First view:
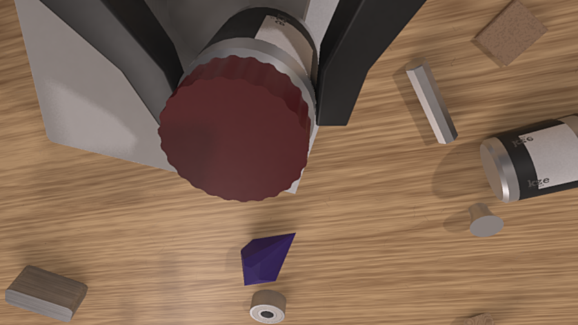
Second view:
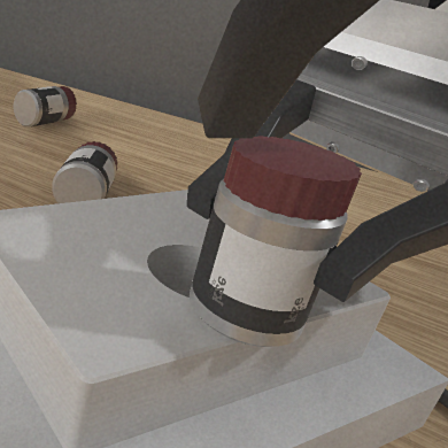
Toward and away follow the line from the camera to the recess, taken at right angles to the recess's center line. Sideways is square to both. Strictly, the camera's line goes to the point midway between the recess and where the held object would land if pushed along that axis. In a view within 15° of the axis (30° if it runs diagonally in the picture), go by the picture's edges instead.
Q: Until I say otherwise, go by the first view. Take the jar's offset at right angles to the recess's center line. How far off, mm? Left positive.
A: -24.4 mm

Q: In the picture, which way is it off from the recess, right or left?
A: right

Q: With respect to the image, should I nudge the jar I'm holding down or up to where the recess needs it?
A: up

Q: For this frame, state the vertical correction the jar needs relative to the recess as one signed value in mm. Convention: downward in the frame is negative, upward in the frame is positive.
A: +10.0 mm
